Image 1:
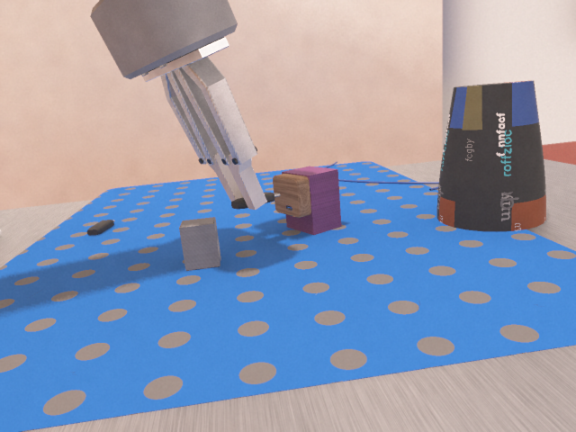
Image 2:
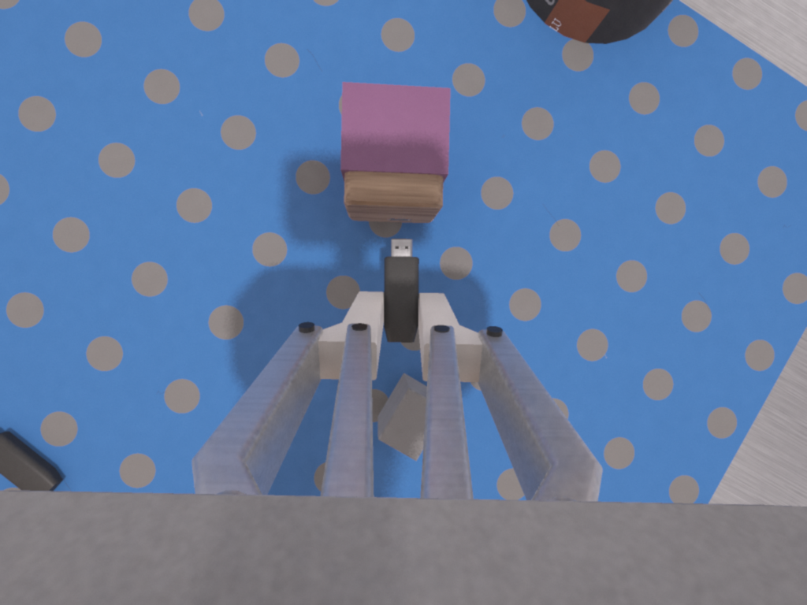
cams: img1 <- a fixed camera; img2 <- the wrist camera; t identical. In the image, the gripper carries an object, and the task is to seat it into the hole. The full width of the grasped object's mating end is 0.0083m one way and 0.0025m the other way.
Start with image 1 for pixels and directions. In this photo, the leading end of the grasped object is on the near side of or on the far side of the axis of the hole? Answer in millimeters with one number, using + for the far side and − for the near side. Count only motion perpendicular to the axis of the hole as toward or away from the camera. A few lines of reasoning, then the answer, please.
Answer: Image 1: tip at (277, 194), hole at (288, 207)
Image 2: tip at (401, 239), hole at (399, 219)
Let g be the gap along the axis, d the offset away from image 1's camera, and s the offset downward in image 1
s ≈ -12.4 mm
In image 1 it looks 6.1 mm out along the axis: 0.83 g + 0.56 d + 0.01 s = 6.1
In image 2 it looks 1.1 mm across the axis (right is positive): -0.98 d + 0.22 s = 1.1
Solving: g = 10.1 mm, d = -3.9 mm
Answer: -3.9
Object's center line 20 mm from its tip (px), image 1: (256, 199)
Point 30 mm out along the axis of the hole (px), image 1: (257, 215)
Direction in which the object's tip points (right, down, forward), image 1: [0.79, -0.23, 0.56]
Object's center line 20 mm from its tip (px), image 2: (401, 291)
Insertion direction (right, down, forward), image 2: [0.02, -1.00, -0.01]
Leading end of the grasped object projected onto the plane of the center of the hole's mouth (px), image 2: (402, 212)
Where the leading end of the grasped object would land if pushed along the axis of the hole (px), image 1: (287, 192)
